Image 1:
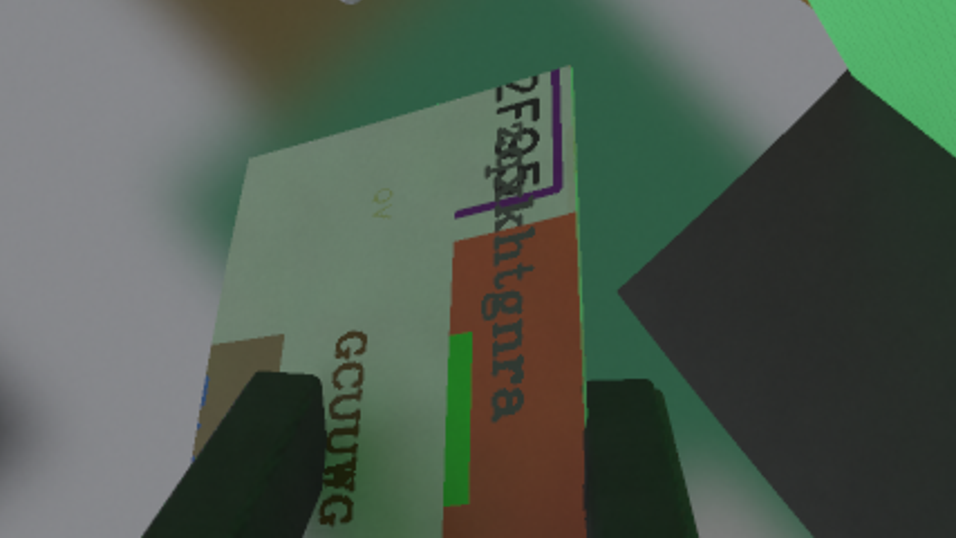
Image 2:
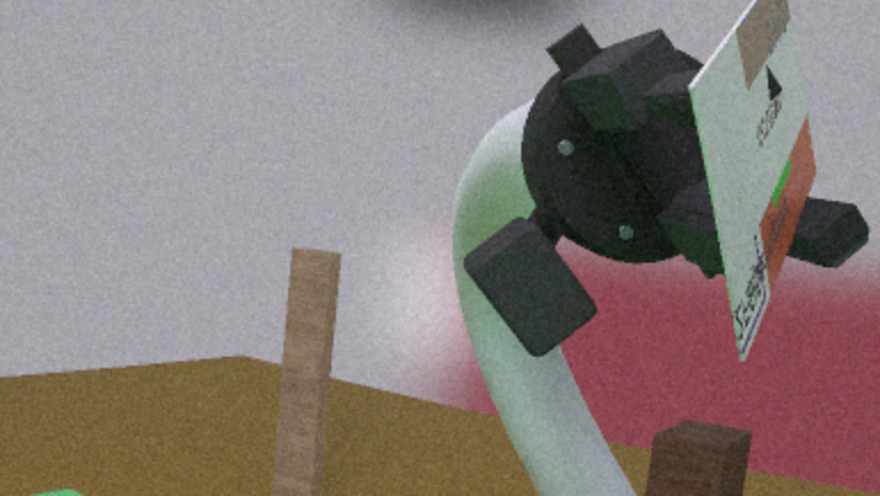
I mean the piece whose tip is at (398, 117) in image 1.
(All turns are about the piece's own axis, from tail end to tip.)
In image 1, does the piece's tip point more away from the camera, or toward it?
Away
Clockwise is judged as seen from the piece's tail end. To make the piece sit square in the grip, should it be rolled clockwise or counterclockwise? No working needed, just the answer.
Clockwise
